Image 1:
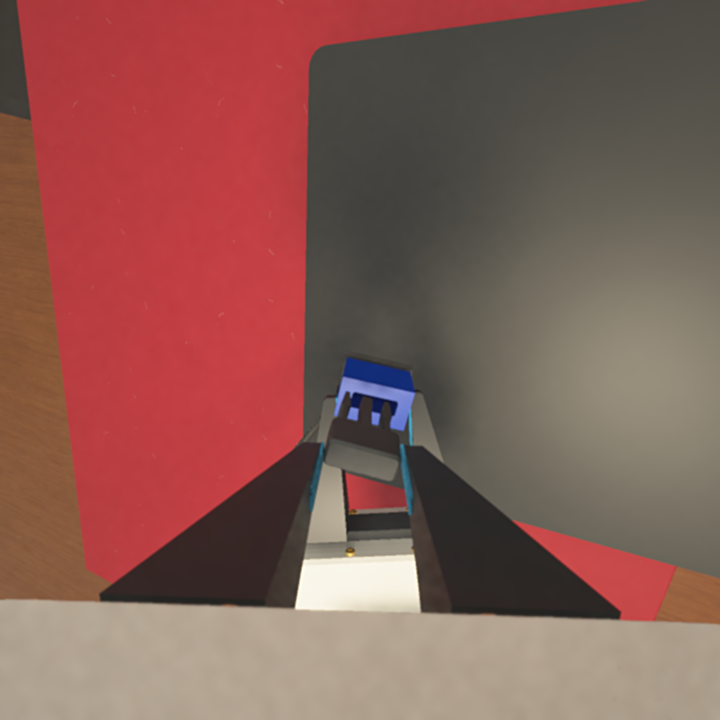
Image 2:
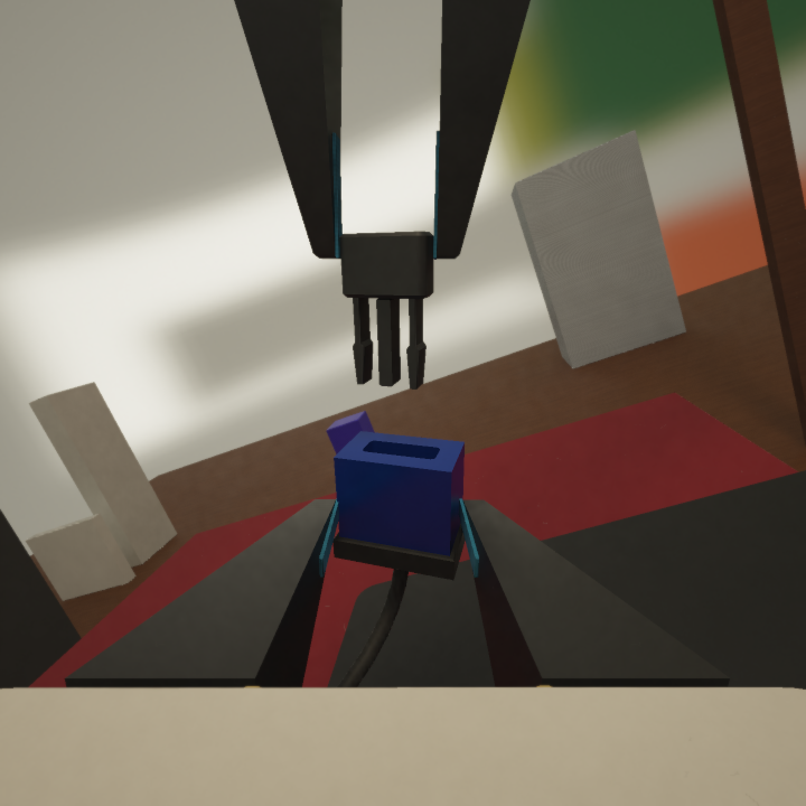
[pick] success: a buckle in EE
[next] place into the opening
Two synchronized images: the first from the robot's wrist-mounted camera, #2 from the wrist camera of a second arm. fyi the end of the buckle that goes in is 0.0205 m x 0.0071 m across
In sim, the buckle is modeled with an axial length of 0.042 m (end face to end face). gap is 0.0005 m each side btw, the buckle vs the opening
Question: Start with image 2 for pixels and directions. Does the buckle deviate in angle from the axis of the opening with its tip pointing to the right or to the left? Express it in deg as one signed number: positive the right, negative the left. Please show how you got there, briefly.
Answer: Tip at (390, 383)
30 mm back along its center line: (387, 278)
If it were straight, that would be at (387, 278)
The difference has a component of 0.0 px to the left
At about 3.67 px/mm, that's 0.0 / 3.67 = 0.0 mm
Its tail end leans asin(0.0 / 30) = 0° that way
Answer: 0
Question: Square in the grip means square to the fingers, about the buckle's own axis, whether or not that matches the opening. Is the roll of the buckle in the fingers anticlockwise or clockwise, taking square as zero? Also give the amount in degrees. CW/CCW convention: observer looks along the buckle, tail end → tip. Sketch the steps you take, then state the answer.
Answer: Across its tip, its midline runs from (361, 381) to (420, 386)
Square in the fingers, that would run from (359, 383) to (421, 383)
So it's rolled about 15° clockwise
Answer: clockwise, 15 degrees
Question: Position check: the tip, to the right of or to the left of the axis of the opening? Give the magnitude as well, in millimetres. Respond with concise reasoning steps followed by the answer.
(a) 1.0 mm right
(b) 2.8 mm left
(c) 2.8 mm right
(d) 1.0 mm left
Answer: Tip at (390, 383), opening at (401, 449)
Gap along the axis ≈ 17.3 mm
Pushed straight in, it lands at (391, 437)
Its miss has a component of 9.3 px to the left
Scale that way ≈ 3.36 px/mm
Offset = 9.3 / 3.36 = 2.8 mm
Answer: b
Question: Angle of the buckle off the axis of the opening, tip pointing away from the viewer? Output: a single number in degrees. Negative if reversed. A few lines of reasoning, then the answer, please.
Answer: If it were straight, the buckle would be seen about 74° from end-on
It's seen about 74° from end-on
Its tail end leans 74 - 74 = 0°
Answer: 0
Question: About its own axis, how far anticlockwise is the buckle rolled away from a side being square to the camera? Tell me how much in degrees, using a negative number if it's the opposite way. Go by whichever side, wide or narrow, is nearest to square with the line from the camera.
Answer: -22
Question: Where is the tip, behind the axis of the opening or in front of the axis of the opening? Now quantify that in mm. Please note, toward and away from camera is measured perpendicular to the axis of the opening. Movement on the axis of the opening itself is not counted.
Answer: behind, 8.8 mm
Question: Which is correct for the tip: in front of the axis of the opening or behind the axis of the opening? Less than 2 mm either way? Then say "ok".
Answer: behind
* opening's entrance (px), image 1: (373, 404)
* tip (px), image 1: (365, 404)
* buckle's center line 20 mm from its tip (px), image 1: (363, 428)
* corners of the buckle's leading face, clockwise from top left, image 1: (345, 390), (389, 402), (384, 417), (341, 405)
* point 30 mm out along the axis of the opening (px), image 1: (373, 438)
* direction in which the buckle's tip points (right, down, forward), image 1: [0.04, -0.34, 0.94]
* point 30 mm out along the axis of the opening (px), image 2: (399, 346)
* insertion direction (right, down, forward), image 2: [0.02, 0.95, 0.33]
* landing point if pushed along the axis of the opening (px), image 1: (366, 387)
